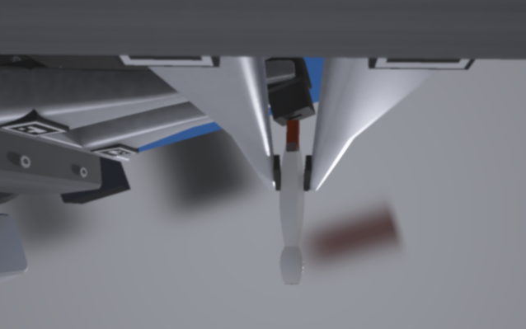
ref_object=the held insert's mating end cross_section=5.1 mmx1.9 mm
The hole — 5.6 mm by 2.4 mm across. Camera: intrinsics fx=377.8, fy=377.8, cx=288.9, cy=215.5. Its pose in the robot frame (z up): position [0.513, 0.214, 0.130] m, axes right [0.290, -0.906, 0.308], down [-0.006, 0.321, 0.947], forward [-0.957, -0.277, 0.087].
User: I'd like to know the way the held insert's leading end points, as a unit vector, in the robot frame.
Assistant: [-0.06, -0.35, -0.94]
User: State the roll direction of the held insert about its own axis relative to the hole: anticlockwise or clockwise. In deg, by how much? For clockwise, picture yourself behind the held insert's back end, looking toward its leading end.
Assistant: Can't tell exactly from this view: probably between 19° clockwise and 19° anticlockwise. I'd look again from closer, or from another side.
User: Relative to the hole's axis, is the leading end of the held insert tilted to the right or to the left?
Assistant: Right
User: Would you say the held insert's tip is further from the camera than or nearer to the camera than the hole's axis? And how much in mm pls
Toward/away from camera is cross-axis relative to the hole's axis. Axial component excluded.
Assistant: Further, 1.3 mm
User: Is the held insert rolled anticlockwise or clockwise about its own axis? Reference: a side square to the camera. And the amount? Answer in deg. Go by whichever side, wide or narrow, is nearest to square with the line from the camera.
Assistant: Can't tell exactly from this view: probably between 1° clockwise and 37° anticlockwise. A closer look or another angle would help.
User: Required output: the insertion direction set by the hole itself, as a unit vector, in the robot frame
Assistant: [-0.14, -0.10, -0.98]
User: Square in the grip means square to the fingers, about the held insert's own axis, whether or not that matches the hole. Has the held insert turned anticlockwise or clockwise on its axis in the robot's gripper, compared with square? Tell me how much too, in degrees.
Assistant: Can't tell exactly from this view: somewhere between 10° clockwise and 28° anticlockwise. I'd look again from closer, or from another side.
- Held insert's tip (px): (293, 120)
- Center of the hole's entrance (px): (295, 117)
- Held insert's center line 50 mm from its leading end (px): (291, 242)
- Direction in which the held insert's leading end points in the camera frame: [0.01, -1.00, 0.07]
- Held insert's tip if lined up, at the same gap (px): (295, 118)
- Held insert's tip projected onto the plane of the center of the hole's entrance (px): (292, 118)
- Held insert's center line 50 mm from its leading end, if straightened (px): (324, 238)
